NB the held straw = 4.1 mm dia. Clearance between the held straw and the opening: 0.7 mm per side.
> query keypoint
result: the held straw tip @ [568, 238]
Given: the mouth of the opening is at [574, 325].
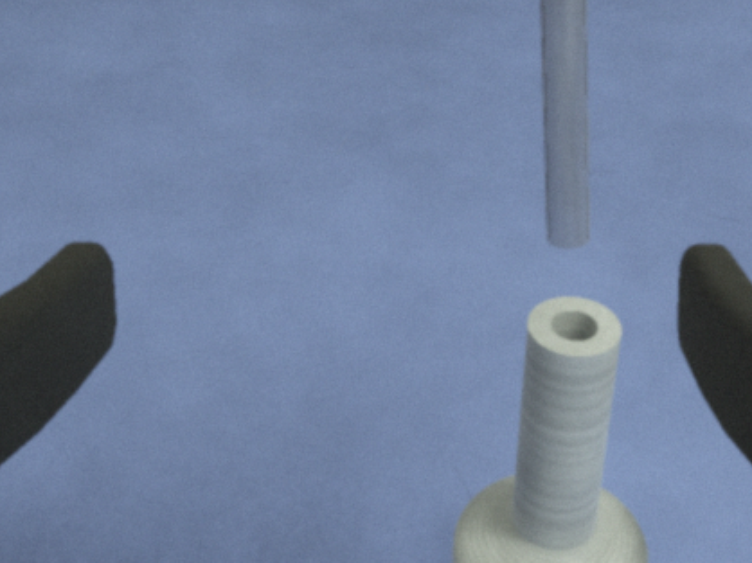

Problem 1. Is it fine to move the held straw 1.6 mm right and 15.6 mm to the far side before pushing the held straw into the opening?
No. Tilt the held straw's upper end 6 degrees right and 6 degrees to the near side, pivoting on its lower end. Then make that move, and push it straight in.
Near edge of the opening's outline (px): [572, 340]
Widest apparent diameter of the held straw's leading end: 44 px
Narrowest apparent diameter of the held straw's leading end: 20 px
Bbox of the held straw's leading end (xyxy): [546, 228, 590, 248]
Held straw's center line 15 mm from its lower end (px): [565, 89]
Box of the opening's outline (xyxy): [550, 310, 598, 341]
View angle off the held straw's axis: 62 degrees
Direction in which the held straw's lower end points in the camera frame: [0.06, 0.92, 0.38]
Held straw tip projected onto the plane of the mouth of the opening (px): [550, 418]
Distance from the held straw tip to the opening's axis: 15.7 mm
